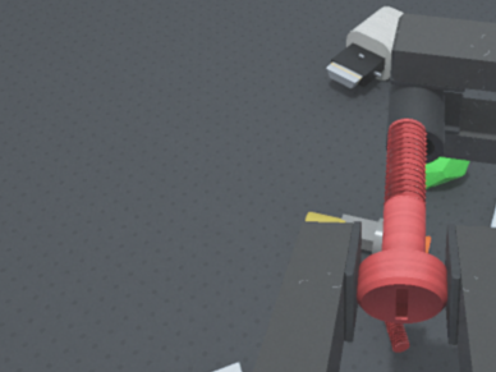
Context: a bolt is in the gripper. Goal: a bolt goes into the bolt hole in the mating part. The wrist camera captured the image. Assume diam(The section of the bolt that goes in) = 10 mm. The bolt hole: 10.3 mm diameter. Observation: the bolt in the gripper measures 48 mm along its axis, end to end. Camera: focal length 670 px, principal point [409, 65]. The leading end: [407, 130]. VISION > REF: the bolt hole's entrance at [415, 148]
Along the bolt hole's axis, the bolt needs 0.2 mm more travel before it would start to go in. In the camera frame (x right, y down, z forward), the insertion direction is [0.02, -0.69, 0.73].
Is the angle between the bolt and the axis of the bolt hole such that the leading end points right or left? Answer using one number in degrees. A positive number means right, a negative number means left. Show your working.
Leading end at [407, 130]
30 mm back along its center line: [404, 231]
If it were straight, that would be at [404, 231]
The difference has a component of 0.0 px right
At about 4.42 px/mm, that's 0.0 / 4.42 = 0.0 mm
Its rear end leans asin(0.0 / 30) = 0° that way
=> 0

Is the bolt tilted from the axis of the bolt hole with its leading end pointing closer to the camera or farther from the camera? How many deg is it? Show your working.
If it were straight, the bolt would be seen about 49° from end-on
It's seen about 49° from end-on
Its rear end leans 49 - 49 = 0°
=> 0 deg

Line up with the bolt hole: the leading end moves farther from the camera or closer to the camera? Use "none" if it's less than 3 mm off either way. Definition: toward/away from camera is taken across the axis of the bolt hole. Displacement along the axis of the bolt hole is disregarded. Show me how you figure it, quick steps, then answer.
Leading end at [407, 130], bolt hole at [415, 148]
Gap along the axis ≈ 0.2 mm
Pushed straight in, it lands at [407, 130]
Its miss has a component of 17.6 px closer to the camera
Scale that way ≈ 2.49 px/mm
Offset = 17.6 / 2.49 = 7.1 mm
=> farther
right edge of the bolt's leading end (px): [425, 131]
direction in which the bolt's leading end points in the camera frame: [0.02, -0.69, 0.73]
